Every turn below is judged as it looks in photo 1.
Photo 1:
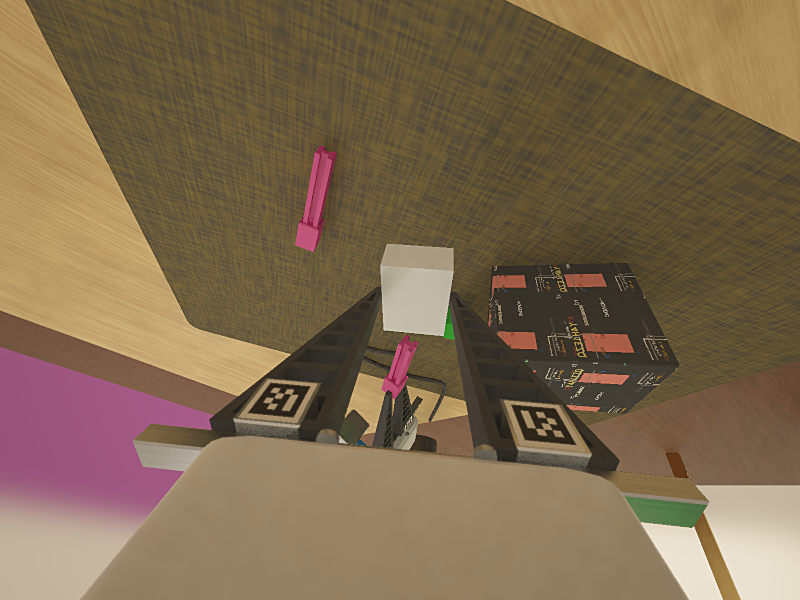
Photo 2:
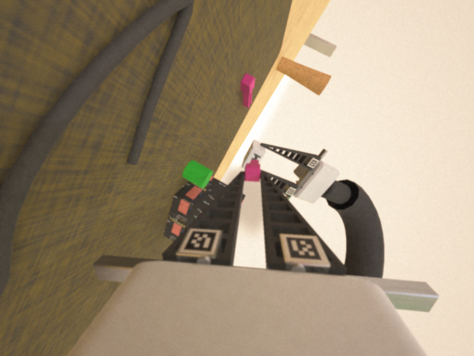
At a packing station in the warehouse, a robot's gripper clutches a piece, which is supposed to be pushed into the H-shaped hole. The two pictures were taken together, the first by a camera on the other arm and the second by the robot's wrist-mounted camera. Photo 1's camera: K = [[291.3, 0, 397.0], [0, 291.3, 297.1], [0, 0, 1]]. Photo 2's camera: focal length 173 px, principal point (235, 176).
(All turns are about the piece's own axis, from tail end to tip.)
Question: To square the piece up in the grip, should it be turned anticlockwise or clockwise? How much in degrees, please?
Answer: 0°

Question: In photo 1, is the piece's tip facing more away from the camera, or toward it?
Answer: Toward
